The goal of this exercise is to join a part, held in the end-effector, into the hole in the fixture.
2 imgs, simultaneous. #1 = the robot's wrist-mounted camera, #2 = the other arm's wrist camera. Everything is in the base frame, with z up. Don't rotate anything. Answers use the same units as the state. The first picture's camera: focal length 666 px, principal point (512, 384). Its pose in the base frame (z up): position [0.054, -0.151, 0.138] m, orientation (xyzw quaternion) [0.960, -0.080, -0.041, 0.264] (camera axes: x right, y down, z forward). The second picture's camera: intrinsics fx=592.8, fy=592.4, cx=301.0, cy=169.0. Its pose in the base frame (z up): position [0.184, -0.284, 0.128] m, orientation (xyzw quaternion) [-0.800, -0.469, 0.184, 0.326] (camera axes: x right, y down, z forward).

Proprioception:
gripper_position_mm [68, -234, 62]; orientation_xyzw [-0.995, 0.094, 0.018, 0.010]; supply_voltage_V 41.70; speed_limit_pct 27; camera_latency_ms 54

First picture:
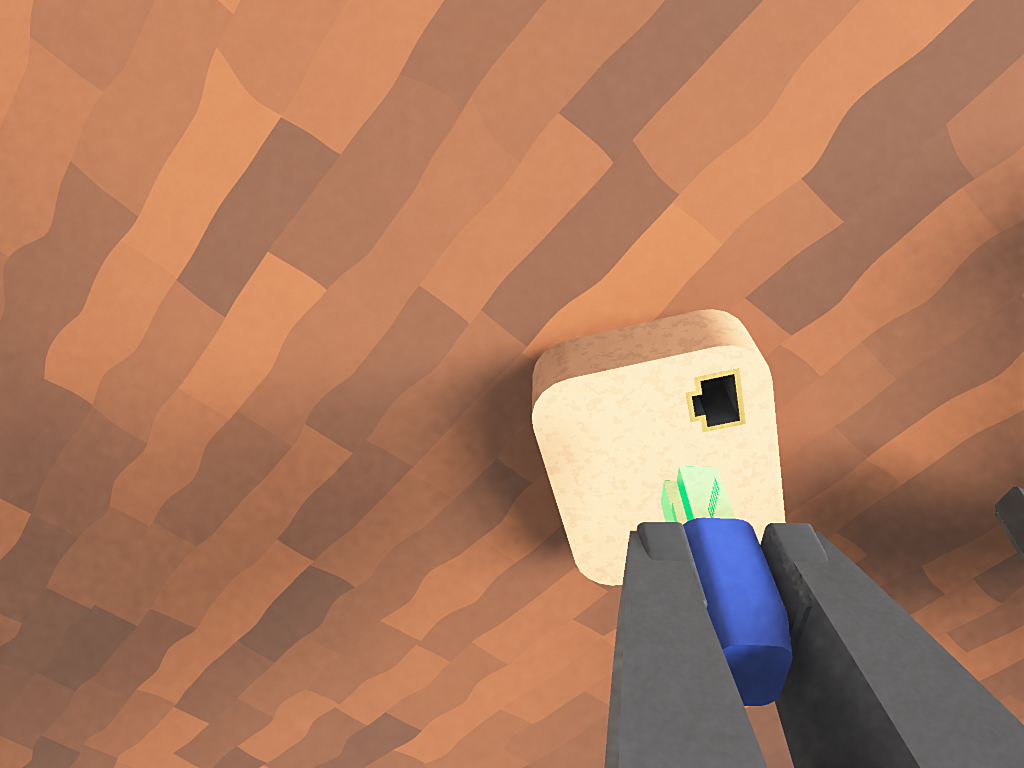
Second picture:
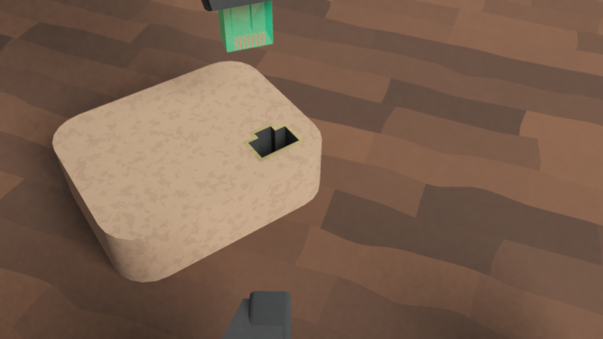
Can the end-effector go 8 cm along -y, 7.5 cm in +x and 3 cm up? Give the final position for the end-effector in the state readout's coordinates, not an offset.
[143, -314, 92]

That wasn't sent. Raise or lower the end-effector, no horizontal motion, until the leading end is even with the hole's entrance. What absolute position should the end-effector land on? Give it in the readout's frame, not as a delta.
[68, -234, 36]
